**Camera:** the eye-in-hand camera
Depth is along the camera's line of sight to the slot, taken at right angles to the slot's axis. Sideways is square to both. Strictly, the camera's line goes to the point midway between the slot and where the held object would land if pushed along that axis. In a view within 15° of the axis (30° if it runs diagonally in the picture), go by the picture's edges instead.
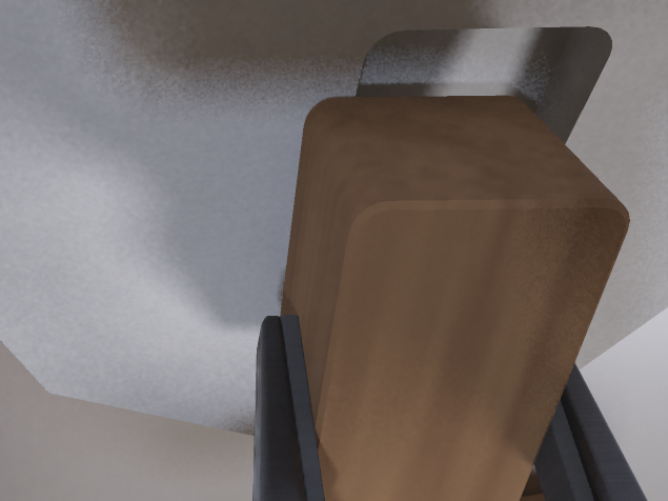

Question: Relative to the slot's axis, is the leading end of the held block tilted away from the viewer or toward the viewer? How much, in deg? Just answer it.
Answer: away, 16 degrees
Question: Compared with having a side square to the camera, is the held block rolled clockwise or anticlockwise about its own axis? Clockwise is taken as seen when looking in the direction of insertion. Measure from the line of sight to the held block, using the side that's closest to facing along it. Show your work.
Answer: Across its leading end, its midline runs from [286, 289] to [472, 287]
Square to the camera, that would run from [293, 326] to [472, 248]
So it's rolled about 28° clockwise
Answer: clockwise
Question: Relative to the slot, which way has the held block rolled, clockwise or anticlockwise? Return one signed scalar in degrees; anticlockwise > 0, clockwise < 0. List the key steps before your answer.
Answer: Across its leading end, its midline runs from [286, 289] to [472, 287]
Matched to the slot, that would run from [286, 290] to [473, 286]
So it's rolled about 1° clockwise
Answer: -1
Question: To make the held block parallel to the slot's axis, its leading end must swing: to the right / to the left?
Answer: right
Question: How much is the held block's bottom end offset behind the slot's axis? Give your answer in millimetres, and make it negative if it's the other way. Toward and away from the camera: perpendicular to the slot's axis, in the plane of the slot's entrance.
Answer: 3.3
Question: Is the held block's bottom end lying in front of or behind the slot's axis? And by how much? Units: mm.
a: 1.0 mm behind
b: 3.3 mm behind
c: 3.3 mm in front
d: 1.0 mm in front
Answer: b
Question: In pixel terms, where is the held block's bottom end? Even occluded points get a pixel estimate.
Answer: [379, 288]
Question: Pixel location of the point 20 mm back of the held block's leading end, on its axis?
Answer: [423, 390]
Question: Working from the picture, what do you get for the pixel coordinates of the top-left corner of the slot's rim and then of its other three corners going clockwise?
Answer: [370, 30], [625, 25], [470, 333], [298, 335]
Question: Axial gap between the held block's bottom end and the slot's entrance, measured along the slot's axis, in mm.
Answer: 7.0 mm
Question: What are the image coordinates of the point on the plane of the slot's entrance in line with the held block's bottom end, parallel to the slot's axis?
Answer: [370, 246]
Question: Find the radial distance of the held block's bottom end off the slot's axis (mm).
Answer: 8.4 mm
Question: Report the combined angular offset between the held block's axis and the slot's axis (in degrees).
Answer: 17 degrees
